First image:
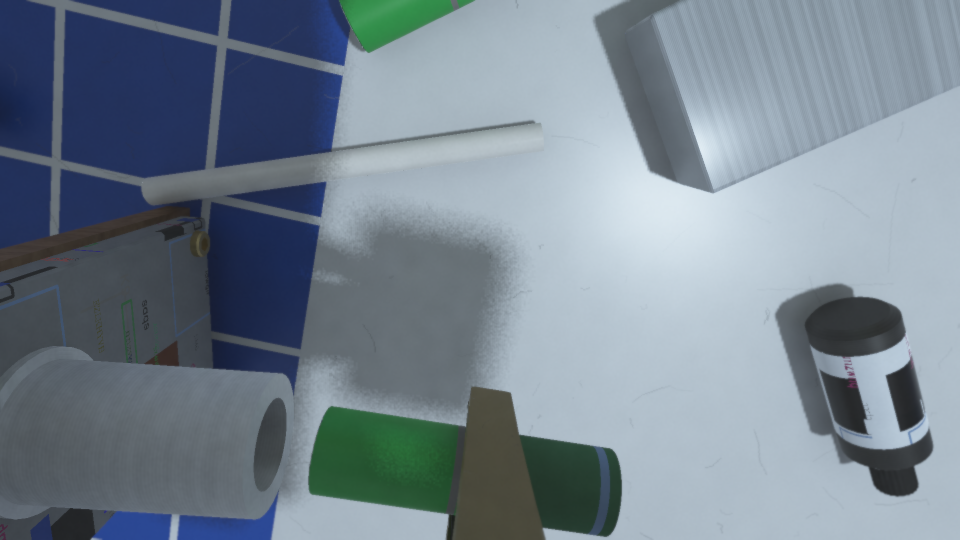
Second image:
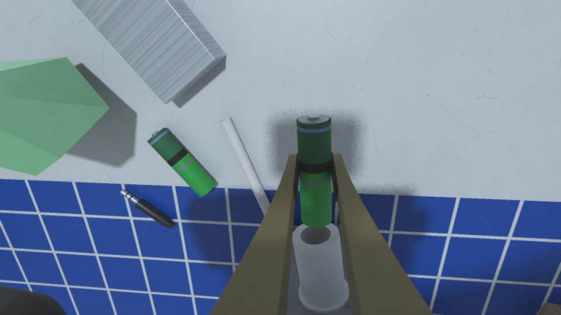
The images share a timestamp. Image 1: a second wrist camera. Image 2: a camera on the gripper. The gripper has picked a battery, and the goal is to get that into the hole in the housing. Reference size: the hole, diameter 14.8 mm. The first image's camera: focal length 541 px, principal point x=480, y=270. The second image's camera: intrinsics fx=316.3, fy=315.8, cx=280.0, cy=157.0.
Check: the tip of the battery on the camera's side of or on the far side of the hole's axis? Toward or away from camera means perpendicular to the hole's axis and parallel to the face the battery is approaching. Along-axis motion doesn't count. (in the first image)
far side
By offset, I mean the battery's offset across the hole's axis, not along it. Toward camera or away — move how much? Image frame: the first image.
1.9 mm toward the camera.
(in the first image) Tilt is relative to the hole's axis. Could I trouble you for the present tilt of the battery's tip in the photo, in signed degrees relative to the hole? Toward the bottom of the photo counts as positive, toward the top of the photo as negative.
-5°
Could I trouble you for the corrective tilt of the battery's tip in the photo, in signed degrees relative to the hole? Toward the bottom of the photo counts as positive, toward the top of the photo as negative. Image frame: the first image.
+5°
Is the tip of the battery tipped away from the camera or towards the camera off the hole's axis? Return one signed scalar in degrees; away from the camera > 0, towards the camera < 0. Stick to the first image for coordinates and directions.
-3
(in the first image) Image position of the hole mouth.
x=271, y=443
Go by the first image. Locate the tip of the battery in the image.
x=320, y=448
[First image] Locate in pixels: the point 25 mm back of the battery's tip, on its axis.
x=466, y=470
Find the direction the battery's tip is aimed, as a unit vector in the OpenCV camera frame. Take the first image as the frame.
[-0.99, -0.16, -0.05]
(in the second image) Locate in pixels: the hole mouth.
x=315, y=234
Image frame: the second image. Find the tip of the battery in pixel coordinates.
x=316, y=219
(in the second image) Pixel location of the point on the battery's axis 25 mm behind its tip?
x=315, y=172
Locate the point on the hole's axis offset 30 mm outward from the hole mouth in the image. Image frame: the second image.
x=307, y=179
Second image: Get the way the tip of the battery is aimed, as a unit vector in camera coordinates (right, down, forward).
[0.07, 0.91, 0.40]
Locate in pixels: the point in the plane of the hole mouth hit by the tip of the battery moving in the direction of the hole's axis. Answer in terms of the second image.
x=318, y=232
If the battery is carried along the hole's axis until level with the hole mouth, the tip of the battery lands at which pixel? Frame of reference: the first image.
x=274, y=445
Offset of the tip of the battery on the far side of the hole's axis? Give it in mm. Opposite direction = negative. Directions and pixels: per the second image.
1.3
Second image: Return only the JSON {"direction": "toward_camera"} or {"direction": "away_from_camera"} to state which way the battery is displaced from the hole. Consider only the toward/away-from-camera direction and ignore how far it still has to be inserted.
{"direction": "away_from_camera"}
